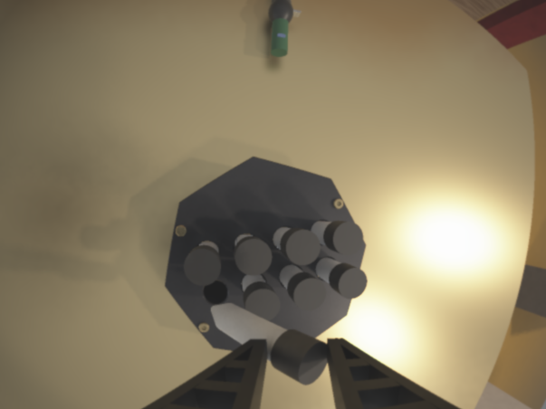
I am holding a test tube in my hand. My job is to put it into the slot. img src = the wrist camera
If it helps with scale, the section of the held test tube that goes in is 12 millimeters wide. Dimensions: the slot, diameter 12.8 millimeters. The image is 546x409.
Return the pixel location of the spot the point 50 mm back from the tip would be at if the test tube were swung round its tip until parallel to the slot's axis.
(210, 374)
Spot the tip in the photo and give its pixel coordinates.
(213, 308)
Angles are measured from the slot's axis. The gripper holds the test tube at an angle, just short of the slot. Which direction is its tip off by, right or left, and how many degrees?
Left, 32 degrees
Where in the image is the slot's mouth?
(215, 292)
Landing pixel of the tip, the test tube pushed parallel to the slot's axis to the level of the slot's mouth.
(214, 294)
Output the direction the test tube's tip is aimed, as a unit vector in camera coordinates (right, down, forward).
[-0.73, -0.13, 0.67]
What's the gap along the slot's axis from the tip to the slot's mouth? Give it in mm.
21.3 mm
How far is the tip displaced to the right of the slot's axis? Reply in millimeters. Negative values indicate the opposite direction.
-0.3
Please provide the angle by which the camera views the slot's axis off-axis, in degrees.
17 degrees
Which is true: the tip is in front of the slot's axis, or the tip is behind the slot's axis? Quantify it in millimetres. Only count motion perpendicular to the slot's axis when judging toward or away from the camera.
behind, 0.8 mm
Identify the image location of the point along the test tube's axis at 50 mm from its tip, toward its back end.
(299, 356)
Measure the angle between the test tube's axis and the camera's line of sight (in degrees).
36 degrees
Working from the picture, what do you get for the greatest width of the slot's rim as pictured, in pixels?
25 px
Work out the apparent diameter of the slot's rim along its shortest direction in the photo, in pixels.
24 px
